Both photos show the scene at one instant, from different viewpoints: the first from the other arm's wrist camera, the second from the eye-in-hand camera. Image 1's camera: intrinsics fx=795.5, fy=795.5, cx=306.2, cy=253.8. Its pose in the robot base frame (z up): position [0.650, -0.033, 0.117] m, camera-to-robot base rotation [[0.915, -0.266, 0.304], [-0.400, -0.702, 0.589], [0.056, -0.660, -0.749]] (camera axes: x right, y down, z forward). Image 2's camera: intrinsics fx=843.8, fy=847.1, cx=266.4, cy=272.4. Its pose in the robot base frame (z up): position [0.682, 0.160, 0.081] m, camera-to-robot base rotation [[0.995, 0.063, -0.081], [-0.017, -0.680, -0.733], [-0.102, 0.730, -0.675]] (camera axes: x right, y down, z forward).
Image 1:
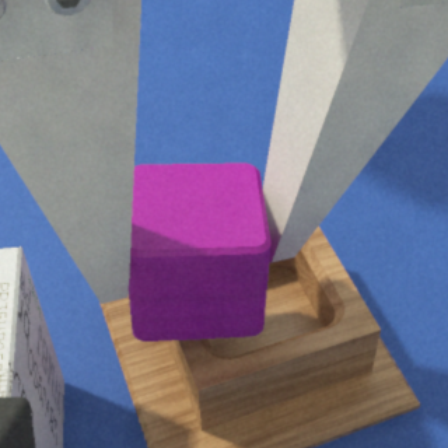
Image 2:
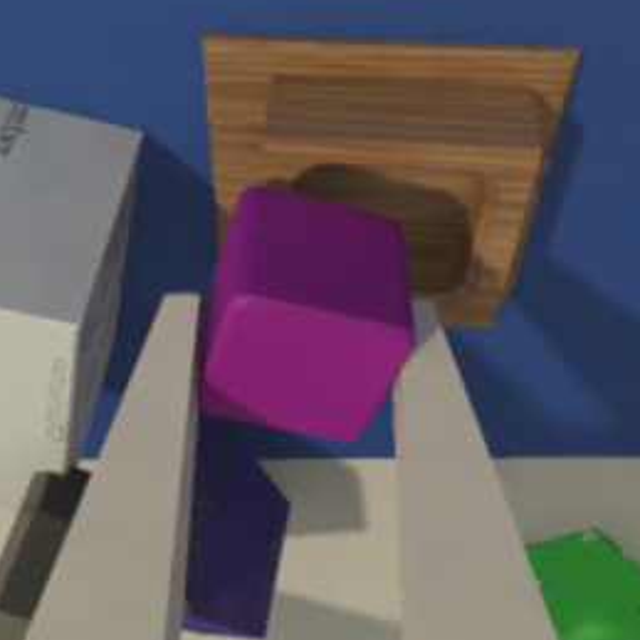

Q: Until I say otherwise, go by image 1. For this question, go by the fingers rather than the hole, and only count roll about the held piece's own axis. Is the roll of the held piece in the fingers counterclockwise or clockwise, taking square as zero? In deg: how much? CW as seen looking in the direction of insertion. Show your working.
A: Across its leading end, its midline runs from (138, 296) to (254, 291)
Square in the fingers, that would run from (140, 308) to (251, 280)
So it's rolled about 16° clockwise
Answer: clockwise, 16°

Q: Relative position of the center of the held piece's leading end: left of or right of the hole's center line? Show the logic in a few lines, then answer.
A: Leading end at (197, 294), hole at (257, 286)
Gap along the axis ≈ 4.2 mm
Pushed straight in, it lands at (197, 306)
Its miss has a component of 59.6 px left
Scale that way ≈ 4.82 px/mm
Offset = 59.6 / 4.82 = 12.4 mm
Answer: left

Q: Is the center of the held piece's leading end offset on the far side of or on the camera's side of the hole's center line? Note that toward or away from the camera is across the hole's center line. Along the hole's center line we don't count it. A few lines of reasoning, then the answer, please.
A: Image 1: leading end at (197, 294), hole at (257, 286)
Image 2: leading end at (302, 258), hole at (388, 241)
Let g be the gap along the axis, d the offset away from image 1's camera, and s the offset to the right in image 1
s ≈ -12.4 mm
In image 1 it looks -1.6 mm out along the axis: 0.63 g + 0.78 d + 0.05 s = -1.6
In image 2 it looks 2.6 mm out along the axis: 0.71 g - 0.65 d + 0.28 s = 2.6
Solving: g = 4.3 mm, d = -4.7 mm
Answer: camera's side

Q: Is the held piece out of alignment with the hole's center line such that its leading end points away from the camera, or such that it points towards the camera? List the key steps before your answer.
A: Leading end at (197, 294)
20 mm back along its center line: (196, 219)
If it were straight, that would be at (191, 226)
The difference has a component of 6.2 px away from the camera
At about 3.95 px/mm, that's 6.2 / 3.95 = 1.6 mm
Its rear end leans asin(1.6 / 20) = 5° that way, so its leading end points towards the camera
Answer: towards

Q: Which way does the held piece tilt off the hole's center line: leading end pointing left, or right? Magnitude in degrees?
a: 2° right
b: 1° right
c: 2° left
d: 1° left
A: c

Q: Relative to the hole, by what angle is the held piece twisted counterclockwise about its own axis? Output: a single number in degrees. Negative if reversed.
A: -16

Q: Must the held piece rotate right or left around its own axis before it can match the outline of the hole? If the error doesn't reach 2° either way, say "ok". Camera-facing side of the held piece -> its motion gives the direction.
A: right
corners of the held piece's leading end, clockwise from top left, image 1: (138, 255), (249, 252), (260, 335), (137, 341)
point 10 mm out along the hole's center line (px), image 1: (257, 255)
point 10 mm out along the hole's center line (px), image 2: (387, 289)
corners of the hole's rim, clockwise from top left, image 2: (303, 170), (491, 180), (462, 303), (301, 293)
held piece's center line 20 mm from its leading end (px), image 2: (301, 356)
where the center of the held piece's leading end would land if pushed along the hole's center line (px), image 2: (304, 239)
